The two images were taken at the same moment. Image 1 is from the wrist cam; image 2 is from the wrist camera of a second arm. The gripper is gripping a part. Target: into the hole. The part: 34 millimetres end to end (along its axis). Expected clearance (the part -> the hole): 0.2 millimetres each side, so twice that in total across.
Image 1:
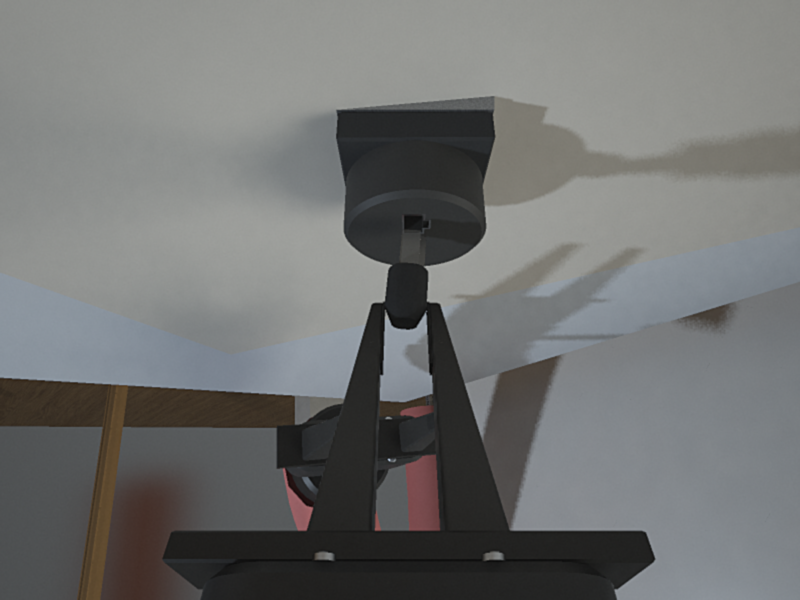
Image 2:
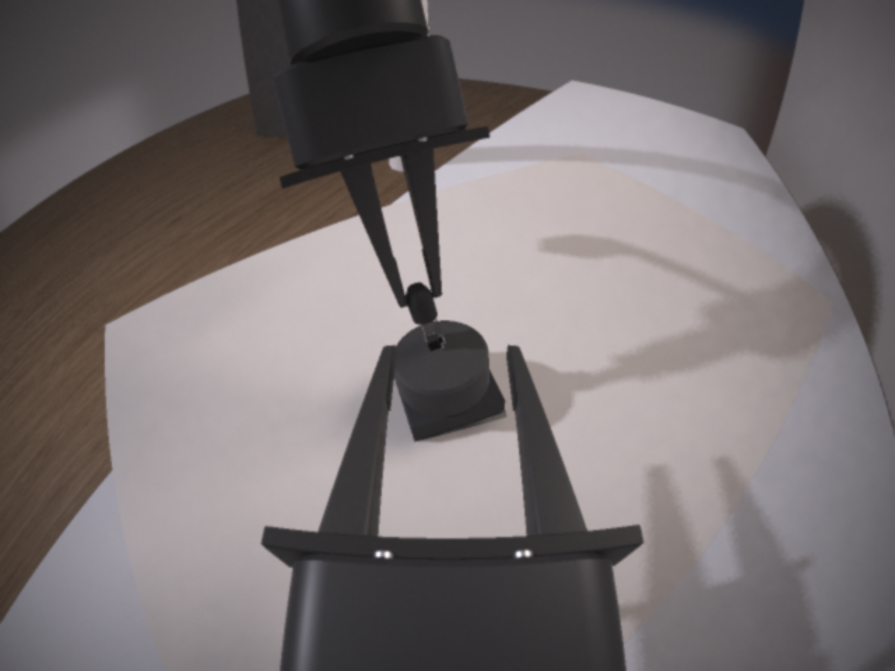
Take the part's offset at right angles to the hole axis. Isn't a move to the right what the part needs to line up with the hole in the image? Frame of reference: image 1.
Yes
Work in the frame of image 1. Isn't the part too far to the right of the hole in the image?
No
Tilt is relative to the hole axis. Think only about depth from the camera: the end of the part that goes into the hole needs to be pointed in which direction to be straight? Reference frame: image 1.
Toward the camera
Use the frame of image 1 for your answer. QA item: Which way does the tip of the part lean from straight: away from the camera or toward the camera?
The tip leans 5° away from the camera.
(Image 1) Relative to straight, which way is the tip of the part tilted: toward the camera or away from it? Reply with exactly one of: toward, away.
away
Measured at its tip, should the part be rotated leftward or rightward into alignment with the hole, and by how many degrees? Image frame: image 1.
Leftward, 4°
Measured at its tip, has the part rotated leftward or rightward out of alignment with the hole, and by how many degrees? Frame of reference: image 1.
Rightward, 4°
